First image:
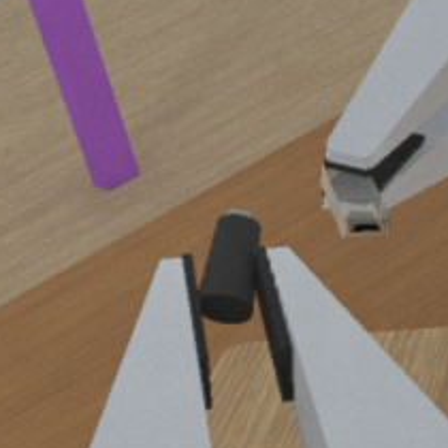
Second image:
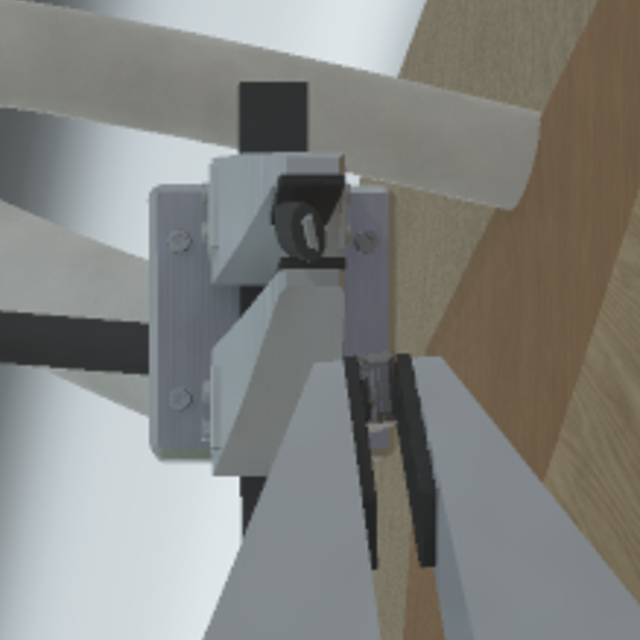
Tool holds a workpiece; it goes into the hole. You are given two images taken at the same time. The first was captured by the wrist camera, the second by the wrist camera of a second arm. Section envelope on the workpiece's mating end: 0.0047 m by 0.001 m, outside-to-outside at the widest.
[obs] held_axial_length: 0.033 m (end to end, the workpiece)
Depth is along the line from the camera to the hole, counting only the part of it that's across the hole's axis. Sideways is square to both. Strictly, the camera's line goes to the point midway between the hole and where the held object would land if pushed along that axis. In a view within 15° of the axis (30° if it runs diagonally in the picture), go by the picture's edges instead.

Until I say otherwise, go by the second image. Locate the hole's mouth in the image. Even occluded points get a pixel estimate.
(359, 401)
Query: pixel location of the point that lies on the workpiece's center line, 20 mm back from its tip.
(299, 231)
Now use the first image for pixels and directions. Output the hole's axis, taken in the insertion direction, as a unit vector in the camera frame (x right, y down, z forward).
[-0.02, -0.56, 0.83]
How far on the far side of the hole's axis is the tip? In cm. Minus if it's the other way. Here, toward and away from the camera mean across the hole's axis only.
-1.2
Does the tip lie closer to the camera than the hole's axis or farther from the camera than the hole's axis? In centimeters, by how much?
1.2 cm closer
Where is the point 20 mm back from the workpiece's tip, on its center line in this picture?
(231, 267)
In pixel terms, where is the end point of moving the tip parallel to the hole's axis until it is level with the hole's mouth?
(240, 210)
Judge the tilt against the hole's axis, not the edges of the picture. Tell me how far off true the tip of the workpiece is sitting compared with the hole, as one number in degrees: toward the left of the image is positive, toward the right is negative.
-10°
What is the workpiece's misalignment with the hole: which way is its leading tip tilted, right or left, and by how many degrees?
Right, 10 degrees
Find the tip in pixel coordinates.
(241, 212)
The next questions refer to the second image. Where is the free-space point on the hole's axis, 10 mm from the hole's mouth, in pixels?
(352, 407)
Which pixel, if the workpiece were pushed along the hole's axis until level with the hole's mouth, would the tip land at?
(312, 232)
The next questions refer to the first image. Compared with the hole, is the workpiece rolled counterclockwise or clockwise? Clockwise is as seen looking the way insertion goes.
clockwise
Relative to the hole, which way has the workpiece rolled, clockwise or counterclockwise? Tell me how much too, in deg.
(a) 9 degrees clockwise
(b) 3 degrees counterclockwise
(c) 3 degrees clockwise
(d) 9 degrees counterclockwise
a
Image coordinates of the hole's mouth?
(366, 227)
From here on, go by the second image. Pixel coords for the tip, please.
(312, 233)
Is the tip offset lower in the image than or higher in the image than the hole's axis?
higher
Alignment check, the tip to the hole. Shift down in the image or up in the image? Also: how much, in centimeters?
2.2 cm down
